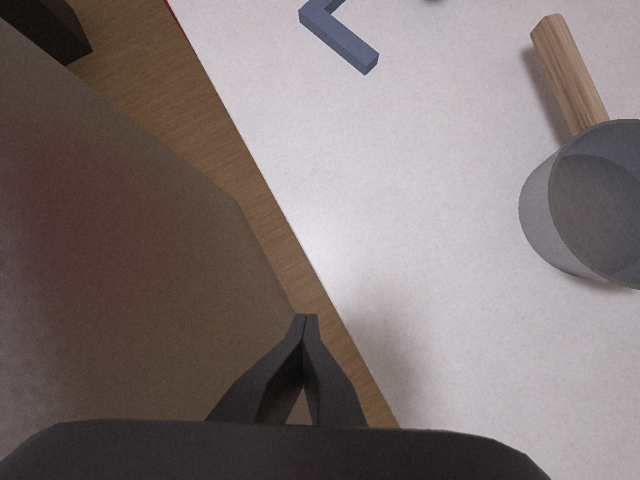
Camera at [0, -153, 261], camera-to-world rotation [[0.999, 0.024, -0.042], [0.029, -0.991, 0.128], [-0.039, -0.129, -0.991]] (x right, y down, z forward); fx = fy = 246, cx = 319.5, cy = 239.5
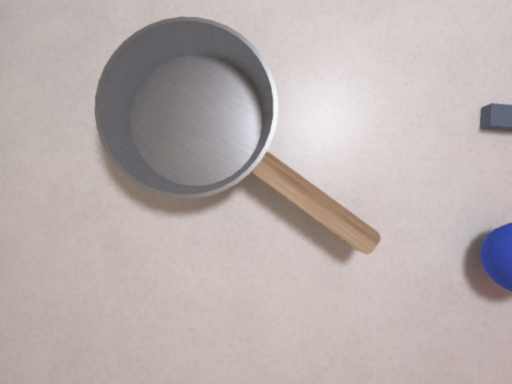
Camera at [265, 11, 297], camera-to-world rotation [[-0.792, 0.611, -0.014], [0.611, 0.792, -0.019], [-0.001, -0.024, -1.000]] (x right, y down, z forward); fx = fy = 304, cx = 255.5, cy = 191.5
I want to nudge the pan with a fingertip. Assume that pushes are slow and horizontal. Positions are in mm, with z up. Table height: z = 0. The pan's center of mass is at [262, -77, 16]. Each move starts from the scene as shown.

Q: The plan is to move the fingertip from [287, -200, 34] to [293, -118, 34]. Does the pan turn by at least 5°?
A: Yes.

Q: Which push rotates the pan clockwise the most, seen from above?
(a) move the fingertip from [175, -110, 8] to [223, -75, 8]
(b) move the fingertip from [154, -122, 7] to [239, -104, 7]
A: (a)

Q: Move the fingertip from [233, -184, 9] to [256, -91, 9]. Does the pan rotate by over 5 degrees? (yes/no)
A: no

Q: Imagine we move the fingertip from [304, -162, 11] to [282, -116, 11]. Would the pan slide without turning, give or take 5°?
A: Yes.
